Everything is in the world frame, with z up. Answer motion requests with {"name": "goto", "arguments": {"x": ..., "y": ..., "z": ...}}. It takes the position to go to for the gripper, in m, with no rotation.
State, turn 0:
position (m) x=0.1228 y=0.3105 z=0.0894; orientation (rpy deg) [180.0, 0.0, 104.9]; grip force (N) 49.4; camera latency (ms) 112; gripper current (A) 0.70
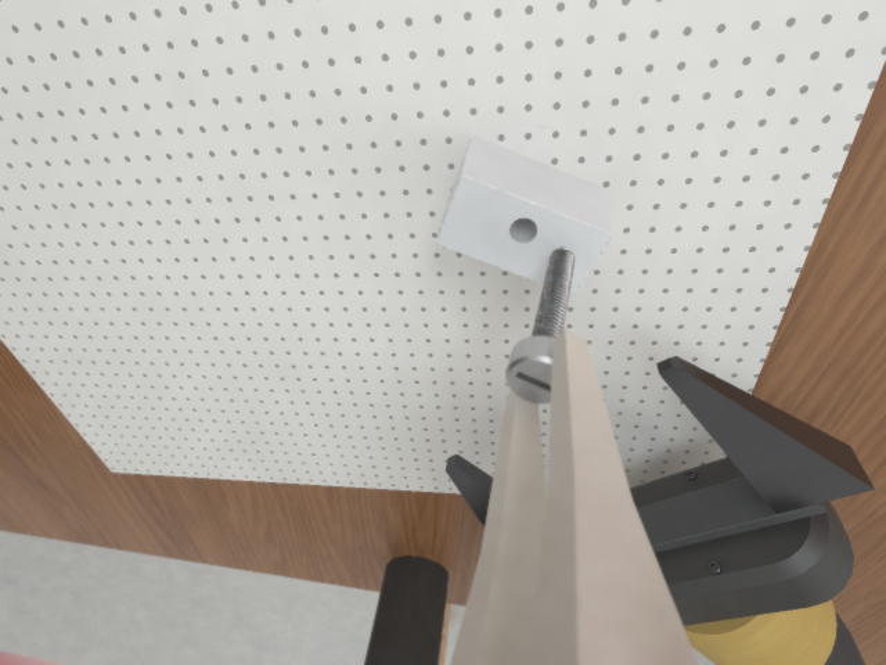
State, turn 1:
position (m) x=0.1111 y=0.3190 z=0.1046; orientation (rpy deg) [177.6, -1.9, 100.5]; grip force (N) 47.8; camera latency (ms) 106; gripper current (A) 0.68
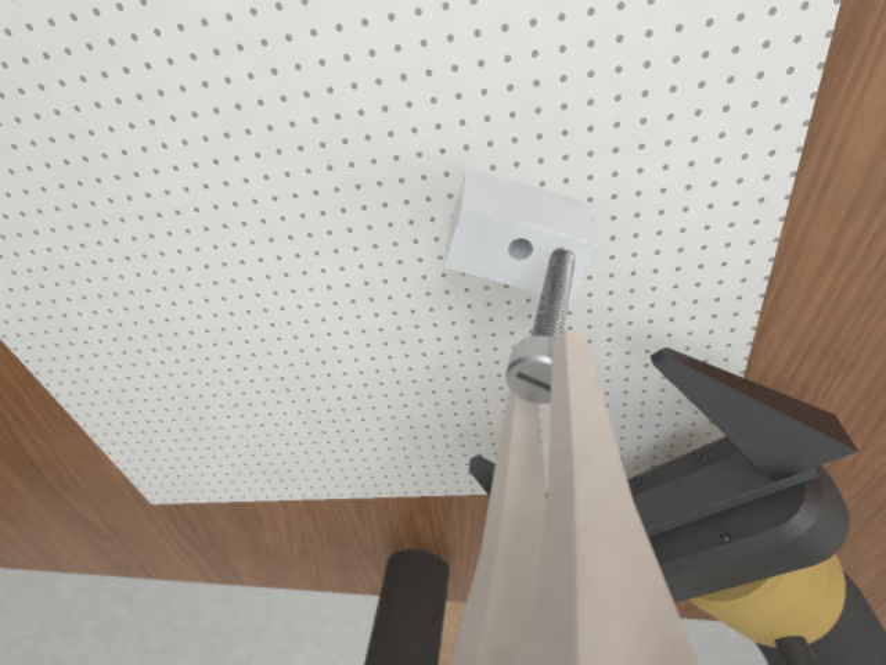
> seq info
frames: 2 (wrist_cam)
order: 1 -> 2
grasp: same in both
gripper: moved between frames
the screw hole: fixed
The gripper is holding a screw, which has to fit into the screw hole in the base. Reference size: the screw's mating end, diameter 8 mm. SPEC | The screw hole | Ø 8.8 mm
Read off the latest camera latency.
106 ms
